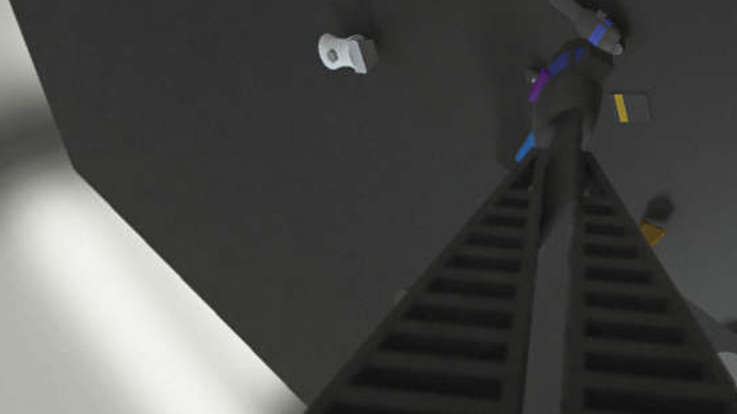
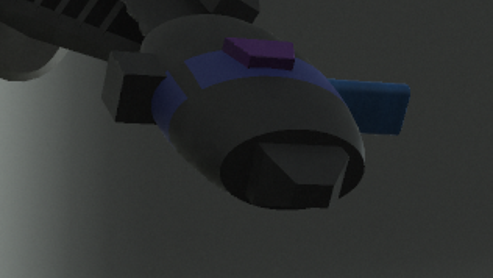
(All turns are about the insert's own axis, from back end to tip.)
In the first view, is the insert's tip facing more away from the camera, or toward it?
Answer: away
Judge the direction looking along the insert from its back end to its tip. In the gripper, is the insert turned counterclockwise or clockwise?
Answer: clockwise
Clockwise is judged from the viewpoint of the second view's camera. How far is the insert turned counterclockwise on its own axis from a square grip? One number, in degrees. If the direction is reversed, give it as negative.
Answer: +25
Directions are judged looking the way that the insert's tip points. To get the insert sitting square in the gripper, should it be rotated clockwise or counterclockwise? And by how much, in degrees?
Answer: counterclockwise, 25°
